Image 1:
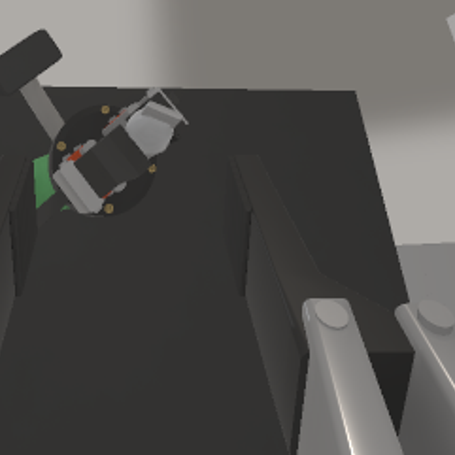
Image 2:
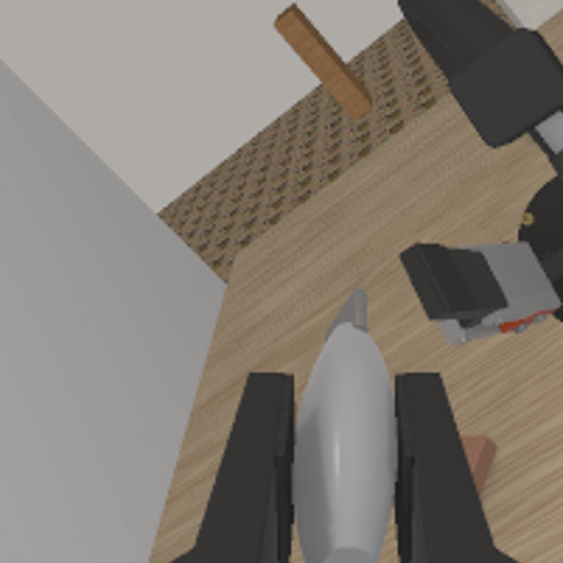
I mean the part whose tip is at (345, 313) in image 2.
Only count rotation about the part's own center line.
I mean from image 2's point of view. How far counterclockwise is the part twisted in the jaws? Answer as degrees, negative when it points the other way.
-28

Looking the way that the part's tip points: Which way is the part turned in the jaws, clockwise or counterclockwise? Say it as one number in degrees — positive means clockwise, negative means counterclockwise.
28

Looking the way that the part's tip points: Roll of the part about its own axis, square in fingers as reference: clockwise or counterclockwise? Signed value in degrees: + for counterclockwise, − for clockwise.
-28

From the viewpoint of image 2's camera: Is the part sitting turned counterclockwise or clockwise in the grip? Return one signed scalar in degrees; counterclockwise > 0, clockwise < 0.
-28
